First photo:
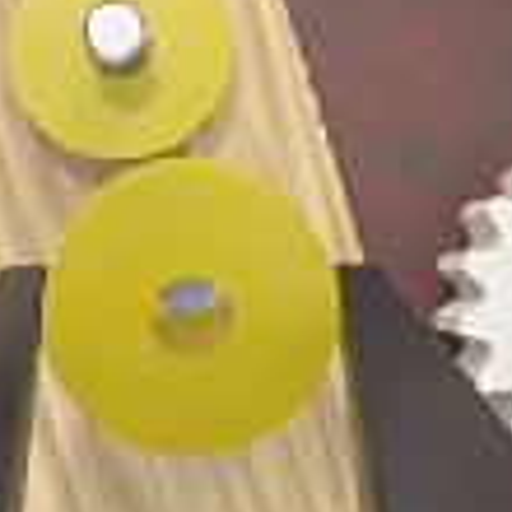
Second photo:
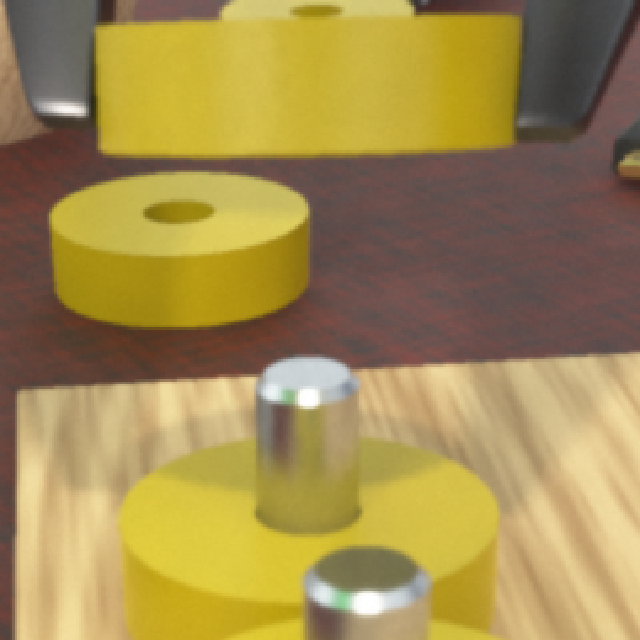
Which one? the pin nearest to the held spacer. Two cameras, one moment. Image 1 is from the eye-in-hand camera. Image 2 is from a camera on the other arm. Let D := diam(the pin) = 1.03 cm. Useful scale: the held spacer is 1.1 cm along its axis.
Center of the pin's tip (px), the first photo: (188, 280)
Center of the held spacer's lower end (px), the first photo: (187, 295)
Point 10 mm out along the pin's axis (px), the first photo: (187, 280)
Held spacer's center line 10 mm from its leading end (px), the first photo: (191, 315)
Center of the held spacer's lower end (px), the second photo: (308, 148)
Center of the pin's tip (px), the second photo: (306, 374)
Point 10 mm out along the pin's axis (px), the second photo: (306, 274)
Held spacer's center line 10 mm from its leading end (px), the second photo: (307, 33)
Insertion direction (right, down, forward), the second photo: [0.03, 0.84, 0.54]
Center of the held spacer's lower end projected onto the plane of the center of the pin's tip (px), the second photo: (310, 366)
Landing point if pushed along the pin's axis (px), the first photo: (188, 292)

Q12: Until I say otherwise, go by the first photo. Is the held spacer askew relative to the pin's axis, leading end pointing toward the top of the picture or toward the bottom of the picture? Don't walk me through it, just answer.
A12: Up

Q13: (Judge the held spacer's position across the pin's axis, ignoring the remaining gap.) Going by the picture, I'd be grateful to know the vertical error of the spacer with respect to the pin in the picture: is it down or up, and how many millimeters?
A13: Down, 1.9 mm

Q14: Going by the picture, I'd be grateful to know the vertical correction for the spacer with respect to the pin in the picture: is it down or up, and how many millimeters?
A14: Up, 1.9 mm

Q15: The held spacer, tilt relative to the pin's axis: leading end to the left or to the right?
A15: Left

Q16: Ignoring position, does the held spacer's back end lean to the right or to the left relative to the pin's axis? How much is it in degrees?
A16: 2° right
